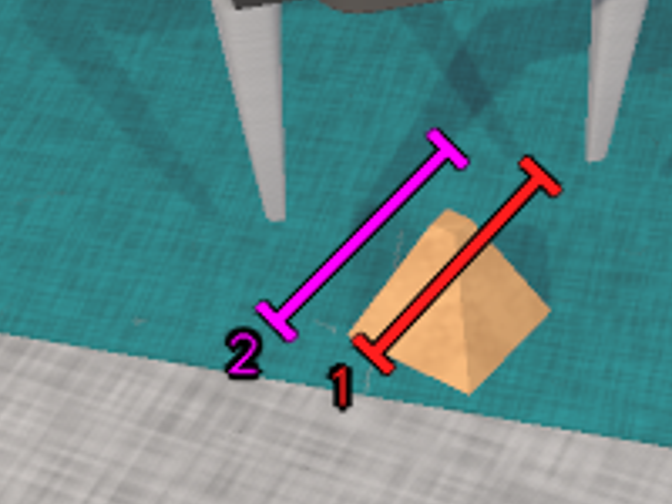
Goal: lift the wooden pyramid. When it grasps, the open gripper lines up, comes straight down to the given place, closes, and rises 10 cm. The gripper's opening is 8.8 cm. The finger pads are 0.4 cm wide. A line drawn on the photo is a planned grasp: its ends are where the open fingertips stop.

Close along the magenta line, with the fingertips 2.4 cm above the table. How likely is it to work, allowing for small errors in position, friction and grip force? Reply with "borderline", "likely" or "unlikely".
unlikely
